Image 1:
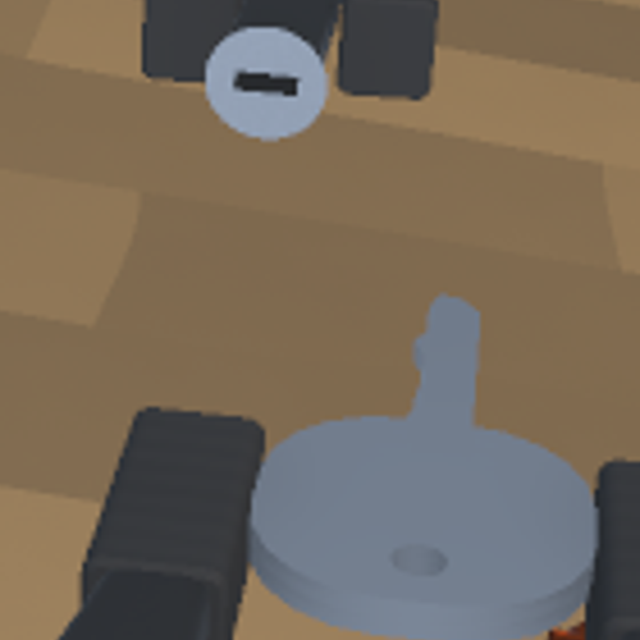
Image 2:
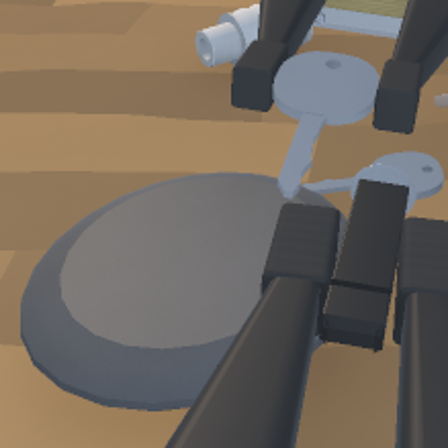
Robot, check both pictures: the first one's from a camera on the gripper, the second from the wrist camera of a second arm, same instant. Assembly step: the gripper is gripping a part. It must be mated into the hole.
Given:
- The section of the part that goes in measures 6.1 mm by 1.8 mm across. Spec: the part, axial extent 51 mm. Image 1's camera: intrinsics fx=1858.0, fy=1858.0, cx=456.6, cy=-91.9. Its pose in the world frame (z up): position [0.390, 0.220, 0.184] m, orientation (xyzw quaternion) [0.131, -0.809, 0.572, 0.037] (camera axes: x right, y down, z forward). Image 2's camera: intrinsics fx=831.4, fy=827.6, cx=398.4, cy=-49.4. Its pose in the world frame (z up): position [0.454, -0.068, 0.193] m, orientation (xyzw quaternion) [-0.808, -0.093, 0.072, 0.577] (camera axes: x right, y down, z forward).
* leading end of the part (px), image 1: [448, 305]
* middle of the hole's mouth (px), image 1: [266, 83]
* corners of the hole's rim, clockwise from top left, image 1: [234, 70], [298, 77], [297, 96], [233, 89]
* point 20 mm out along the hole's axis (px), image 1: [232, 177]
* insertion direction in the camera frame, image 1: [0.05, -0.33, 0.94]
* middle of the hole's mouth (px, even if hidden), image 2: [383, 192]
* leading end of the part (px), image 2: [288, 194]
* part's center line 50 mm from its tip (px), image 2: [336, 59]
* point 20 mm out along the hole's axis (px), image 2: [396, 133]
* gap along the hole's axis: 13.6 mm
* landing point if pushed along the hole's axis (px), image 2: [271, 238]
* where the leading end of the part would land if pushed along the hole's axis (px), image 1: [456, 233]

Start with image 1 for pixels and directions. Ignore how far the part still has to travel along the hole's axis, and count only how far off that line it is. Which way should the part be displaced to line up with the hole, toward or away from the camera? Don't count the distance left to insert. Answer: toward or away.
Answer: toward

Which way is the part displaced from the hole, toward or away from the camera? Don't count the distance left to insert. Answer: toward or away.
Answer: away

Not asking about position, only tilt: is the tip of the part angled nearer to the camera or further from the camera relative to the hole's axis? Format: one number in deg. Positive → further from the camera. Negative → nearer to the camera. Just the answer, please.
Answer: 7

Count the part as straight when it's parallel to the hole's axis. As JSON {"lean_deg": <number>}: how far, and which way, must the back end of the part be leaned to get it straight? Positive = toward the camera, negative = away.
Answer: {"lean_deg": -7}
